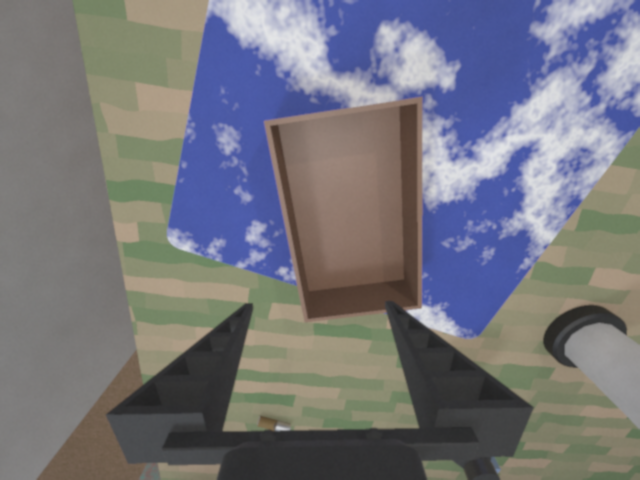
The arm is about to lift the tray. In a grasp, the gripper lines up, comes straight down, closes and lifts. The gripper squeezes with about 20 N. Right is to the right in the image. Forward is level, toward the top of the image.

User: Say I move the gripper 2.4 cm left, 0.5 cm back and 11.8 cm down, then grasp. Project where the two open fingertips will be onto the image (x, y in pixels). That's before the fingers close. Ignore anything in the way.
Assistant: [254, 237] and [334, 236]

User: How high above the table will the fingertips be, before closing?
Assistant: 3.7 cm

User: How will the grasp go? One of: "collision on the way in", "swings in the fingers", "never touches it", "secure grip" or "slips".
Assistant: secure grip
